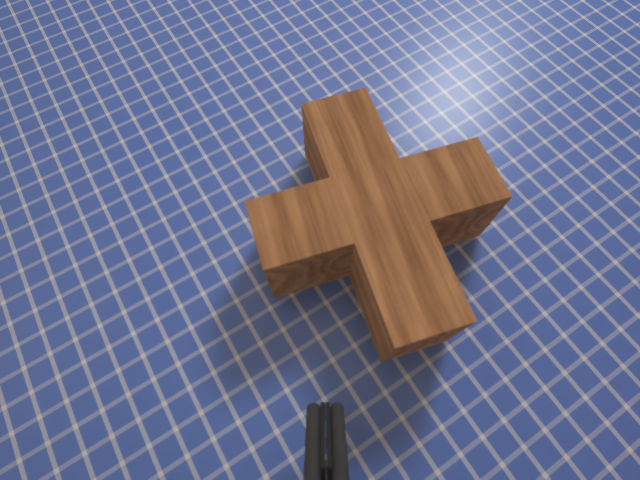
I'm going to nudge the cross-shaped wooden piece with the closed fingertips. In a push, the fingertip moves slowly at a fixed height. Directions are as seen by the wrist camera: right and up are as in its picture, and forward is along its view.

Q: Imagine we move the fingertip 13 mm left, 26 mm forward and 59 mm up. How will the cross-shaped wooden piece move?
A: It slides, and turns clockwise by about 25° (seen from above).

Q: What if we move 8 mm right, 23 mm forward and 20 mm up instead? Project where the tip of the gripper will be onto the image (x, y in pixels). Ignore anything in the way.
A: (347, 335)
